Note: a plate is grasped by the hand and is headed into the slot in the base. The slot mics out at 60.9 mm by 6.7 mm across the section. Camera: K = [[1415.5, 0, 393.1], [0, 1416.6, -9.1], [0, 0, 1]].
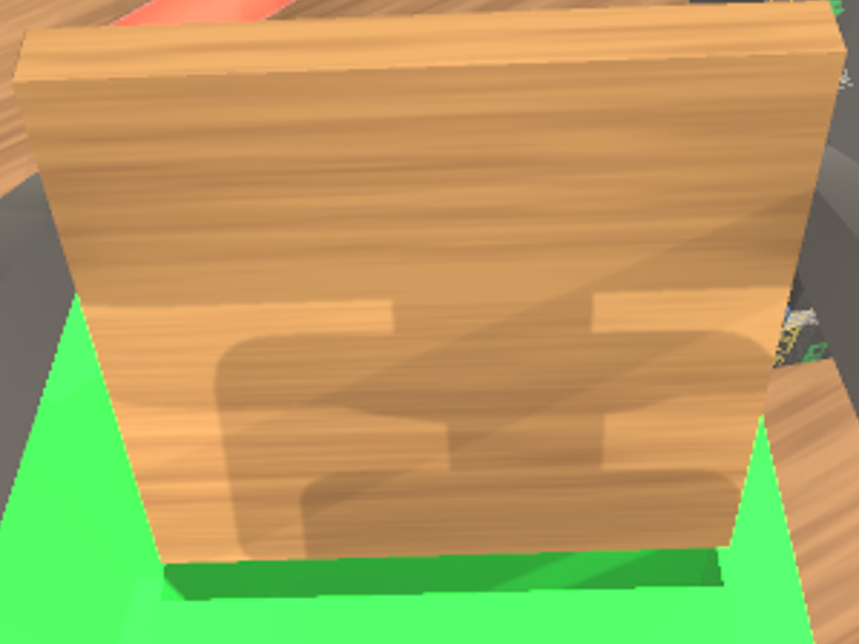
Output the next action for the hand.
It's lined up and straight, so slide it straight in.
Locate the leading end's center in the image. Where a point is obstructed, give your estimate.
(443, 531)
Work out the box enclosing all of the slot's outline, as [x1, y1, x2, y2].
[160, 526, 724, 601]
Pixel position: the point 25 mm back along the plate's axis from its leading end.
(438, 400)
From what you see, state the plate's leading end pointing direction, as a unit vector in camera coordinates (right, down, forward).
[0.04, 0.75, 0.66]
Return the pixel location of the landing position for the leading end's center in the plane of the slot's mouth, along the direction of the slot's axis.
(444, 563)
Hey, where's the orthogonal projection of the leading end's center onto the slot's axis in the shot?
(438, 531)
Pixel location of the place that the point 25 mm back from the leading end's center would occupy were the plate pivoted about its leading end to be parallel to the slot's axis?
(439, 400)
